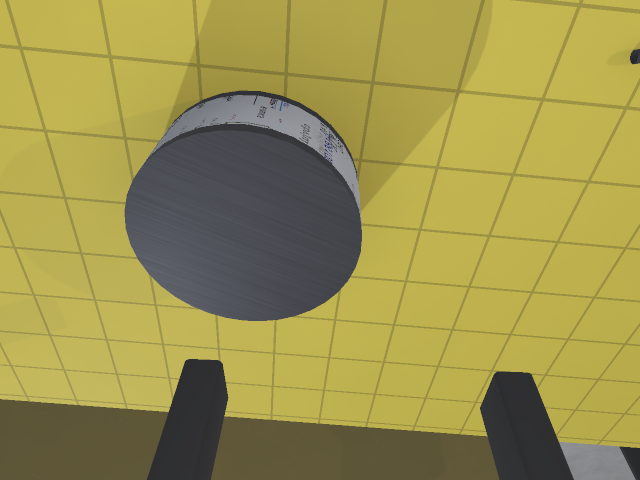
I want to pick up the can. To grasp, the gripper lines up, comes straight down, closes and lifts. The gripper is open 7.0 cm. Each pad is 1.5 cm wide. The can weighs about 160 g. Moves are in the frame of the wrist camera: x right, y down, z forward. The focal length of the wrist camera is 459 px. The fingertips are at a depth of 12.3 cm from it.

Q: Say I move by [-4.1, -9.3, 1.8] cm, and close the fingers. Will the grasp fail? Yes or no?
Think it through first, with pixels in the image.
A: Open fingertips: [103, 61] and [330, 69]
Their height above the table: 2.2 cm
Way in: clear.
Between the pads: nothing. They close 0.8 cm to the side of it.
Answer: Yes

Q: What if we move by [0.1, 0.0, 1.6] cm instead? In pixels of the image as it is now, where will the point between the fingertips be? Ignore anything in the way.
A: [354, 368]

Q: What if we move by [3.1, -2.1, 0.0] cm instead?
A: [471, 306]

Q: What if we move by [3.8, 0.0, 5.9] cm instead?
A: [440, 338]

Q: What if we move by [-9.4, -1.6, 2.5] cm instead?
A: [57, 310]

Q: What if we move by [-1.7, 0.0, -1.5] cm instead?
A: [290, 405]

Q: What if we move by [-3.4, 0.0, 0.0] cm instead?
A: [231, 385]
